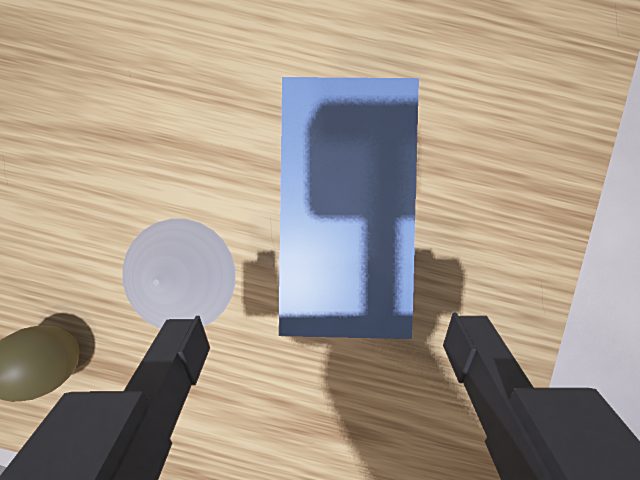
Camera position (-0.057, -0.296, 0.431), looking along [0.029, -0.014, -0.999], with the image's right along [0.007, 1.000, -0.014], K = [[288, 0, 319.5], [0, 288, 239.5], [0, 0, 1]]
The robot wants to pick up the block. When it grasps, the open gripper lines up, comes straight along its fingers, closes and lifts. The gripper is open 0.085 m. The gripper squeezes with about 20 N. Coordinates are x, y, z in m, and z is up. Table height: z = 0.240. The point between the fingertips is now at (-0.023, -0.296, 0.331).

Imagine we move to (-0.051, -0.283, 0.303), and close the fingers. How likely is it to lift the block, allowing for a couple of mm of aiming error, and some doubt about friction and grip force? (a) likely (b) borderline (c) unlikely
b
